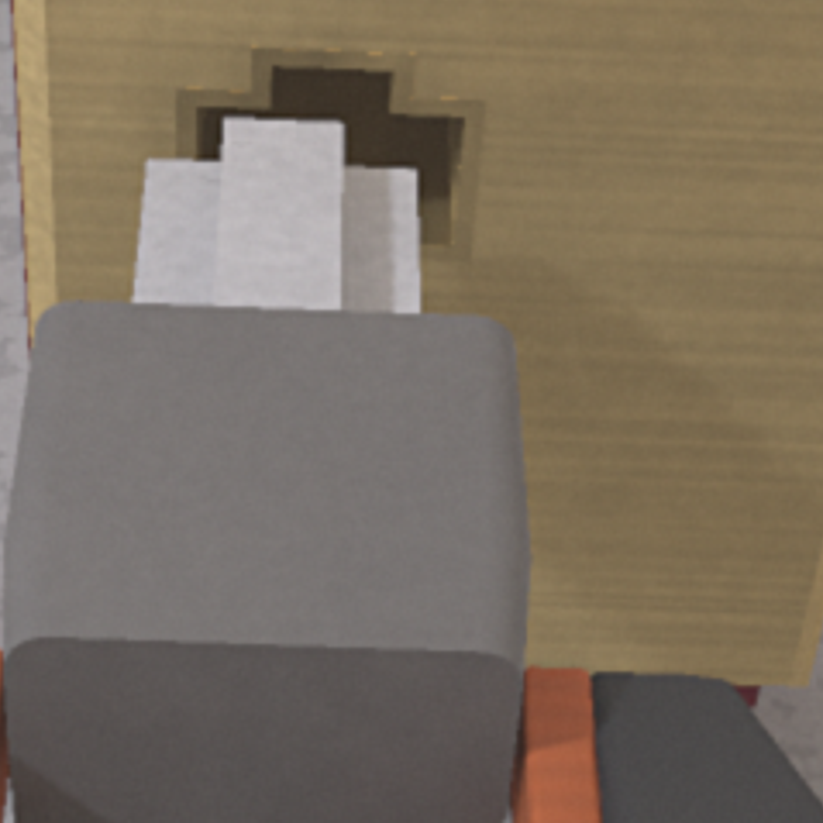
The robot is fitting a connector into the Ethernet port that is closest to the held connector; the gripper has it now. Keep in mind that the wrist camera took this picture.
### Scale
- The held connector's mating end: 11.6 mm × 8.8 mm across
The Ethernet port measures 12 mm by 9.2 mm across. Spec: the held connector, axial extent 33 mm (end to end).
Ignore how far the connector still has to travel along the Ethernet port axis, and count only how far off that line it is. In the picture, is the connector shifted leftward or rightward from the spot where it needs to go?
It's shifted leftward.
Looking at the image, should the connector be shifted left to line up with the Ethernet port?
No
